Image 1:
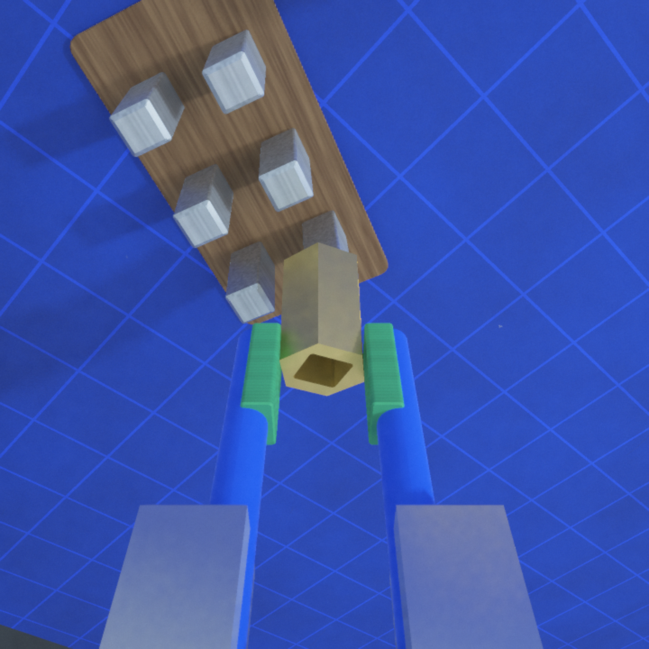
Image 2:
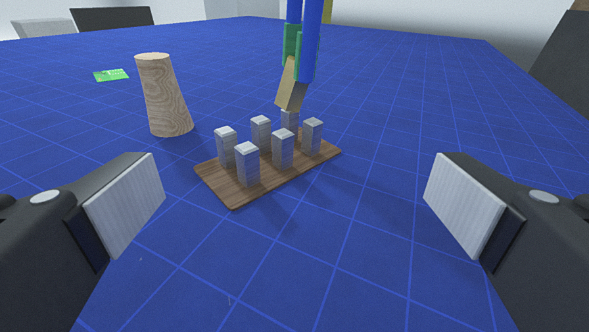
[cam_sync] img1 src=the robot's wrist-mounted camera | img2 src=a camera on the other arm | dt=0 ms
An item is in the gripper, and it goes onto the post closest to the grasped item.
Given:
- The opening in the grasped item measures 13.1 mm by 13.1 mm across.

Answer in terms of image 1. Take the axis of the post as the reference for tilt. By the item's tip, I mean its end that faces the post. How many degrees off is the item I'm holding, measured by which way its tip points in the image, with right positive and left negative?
5°

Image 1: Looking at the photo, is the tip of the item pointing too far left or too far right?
It's pointing too far right.

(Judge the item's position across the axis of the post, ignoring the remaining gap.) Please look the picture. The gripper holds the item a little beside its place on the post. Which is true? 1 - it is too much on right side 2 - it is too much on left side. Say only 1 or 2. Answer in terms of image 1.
2

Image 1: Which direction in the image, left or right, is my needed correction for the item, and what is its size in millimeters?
Right, 2.3 mm

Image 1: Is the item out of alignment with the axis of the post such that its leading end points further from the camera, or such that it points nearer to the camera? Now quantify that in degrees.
15 degrees nearer

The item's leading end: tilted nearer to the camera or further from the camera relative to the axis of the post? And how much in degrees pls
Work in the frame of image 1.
15 degrees nearer

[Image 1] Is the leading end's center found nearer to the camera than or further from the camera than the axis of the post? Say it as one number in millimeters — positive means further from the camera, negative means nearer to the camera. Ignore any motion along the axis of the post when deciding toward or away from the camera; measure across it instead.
-4.0
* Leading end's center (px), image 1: (322, 271)
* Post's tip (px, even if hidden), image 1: (329, 273)
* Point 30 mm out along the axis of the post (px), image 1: (336, 327)
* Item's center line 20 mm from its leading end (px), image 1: (322, 320)
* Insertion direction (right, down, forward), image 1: [-0.06, -0.58, 0.81]
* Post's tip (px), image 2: (290, 108)
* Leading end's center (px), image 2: (287, 105)
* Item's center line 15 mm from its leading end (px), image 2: (292, 89)
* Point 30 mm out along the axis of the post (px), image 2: (291, 74)
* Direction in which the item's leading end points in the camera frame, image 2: [-0.32, 0.78, 0.54]
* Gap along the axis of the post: 4.5 mm
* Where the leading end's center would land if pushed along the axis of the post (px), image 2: (287, 110)
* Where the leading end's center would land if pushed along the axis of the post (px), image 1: (321, 264)

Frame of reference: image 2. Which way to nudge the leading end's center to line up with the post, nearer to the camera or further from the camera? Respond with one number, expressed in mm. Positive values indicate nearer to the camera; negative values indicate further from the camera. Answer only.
-3.8
